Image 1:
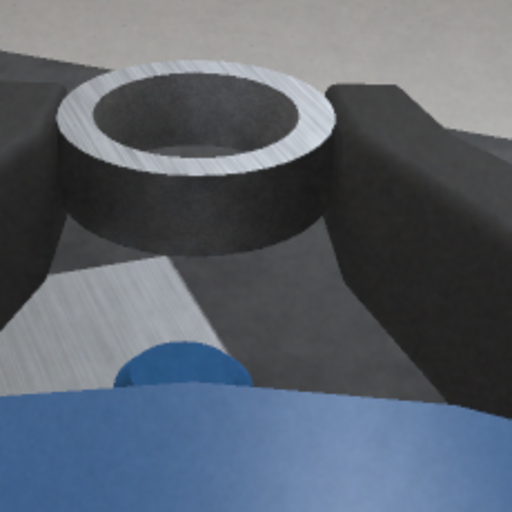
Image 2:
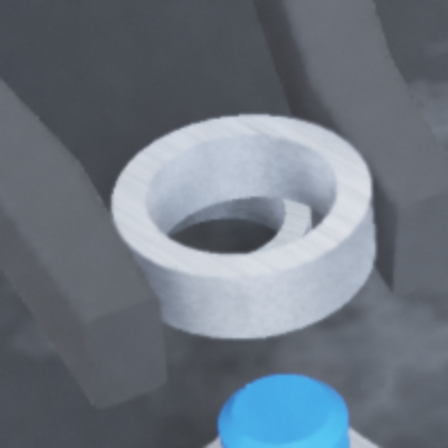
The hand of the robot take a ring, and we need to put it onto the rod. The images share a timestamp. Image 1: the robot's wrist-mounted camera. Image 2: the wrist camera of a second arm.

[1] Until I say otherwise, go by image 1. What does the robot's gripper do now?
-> It's lined up and straight, so guide it straight on.
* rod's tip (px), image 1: (183, 371)
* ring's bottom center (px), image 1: (195, 189)
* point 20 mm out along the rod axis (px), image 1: (183, 228)
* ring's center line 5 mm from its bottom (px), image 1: (195, 149)
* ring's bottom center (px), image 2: (249, 255)
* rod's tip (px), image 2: (281, 408)
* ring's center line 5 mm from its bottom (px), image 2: (245, 223)
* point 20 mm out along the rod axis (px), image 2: (267, 292)
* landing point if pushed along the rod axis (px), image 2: (268, 407)
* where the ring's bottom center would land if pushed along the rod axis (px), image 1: (194, 377)
